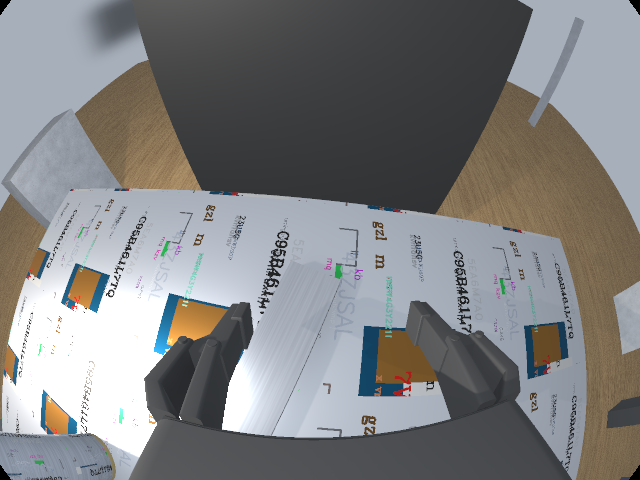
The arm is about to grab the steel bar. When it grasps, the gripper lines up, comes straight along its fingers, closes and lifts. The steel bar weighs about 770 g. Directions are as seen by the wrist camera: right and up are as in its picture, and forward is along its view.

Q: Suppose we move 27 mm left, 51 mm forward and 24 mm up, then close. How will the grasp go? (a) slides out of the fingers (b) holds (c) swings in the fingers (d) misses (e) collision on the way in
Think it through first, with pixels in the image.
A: Open fingertips: [236, 266] and [354, 267]
Their height above the table: 15 mm
Way in: clear.
The fingers overlap it by 7 mm from their tips.
Width at the pads: 46 mm
Once gripped, the pads press on it about 15° from head-on.
Weight: about 770 g
Center of mass: [266, 375]
That's more twist than the pads can resist.
Answer: c

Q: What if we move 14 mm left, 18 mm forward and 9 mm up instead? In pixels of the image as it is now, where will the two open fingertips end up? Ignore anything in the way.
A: [238, 295] and [379, 296]

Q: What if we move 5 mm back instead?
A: [249, 320] and [410, 318]

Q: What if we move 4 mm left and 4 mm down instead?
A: [246, 323] and [401, 322]
